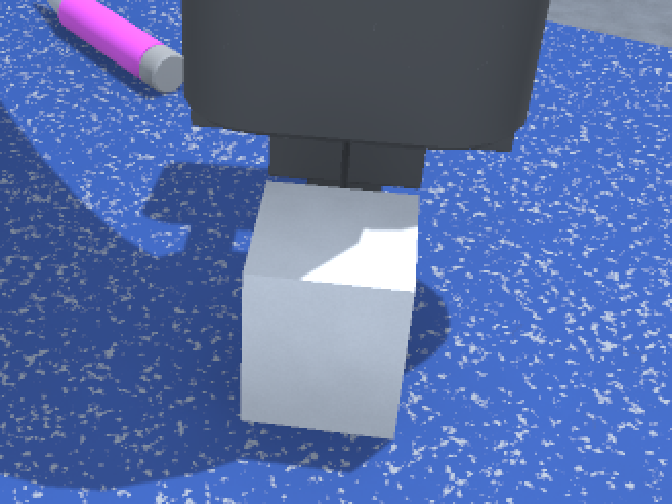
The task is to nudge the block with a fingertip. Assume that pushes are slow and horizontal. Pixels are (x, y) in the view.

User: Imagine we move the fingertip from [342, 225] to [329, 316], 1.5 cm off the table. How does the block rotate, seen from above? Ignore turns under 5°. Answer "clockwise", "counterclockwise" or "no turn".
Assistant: no turn
